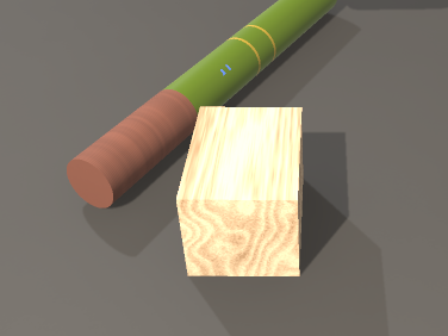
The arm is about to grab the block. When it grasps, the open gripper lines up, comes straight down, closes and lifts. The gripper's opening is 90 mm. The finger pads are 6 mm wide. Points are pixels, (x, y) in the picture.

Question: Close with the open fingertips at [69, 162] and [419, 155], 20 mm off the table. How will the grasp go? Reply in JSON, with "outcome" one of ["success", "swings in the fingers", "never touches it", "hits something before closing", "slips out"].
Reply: {"outcome": "success"}
